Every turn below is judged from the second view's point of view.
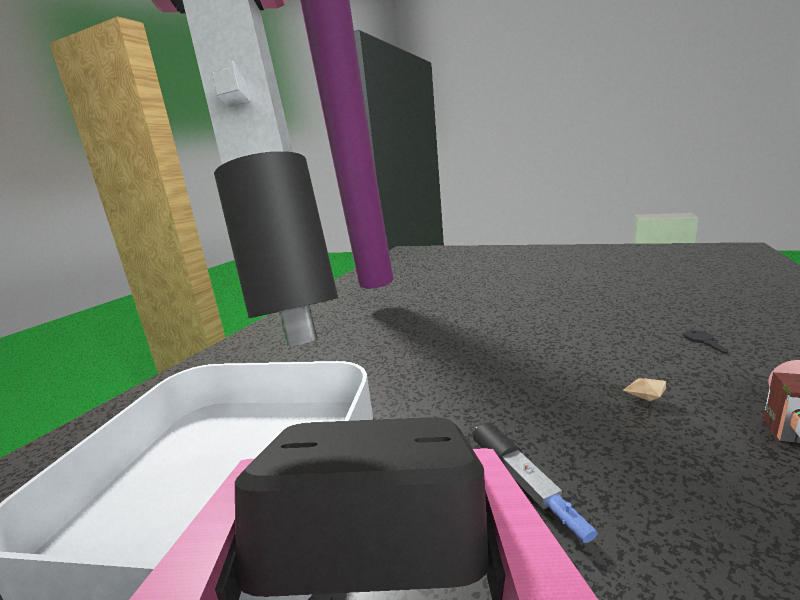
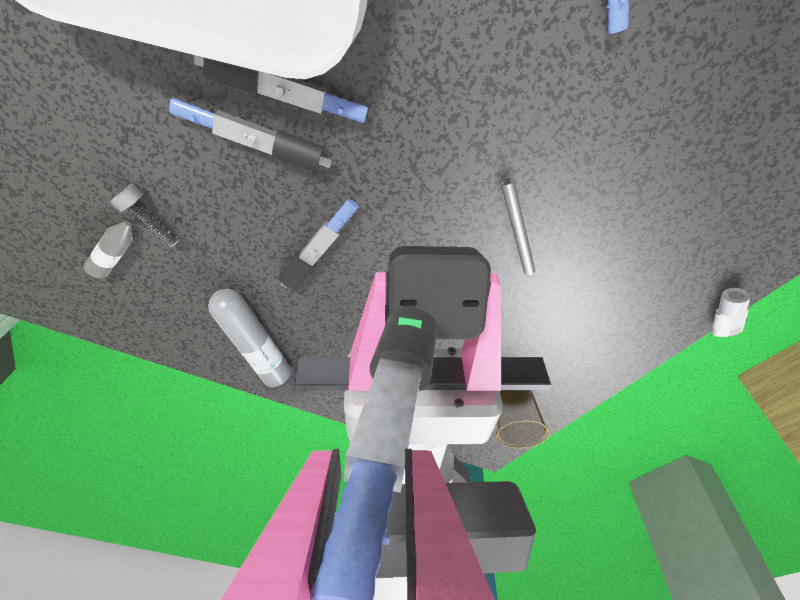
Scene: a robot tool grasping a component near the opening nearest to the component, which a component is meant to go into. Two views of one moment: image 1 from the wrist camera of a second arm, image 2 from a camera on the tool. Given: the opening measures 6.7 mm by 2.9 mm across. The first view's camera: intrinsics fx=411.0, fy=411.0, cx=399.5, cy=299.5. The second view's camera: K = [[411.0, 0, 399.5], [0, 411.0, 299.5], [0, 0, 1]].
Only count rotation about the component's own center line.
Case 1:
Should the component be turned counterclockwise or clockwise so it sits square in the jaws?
Counterclockwise
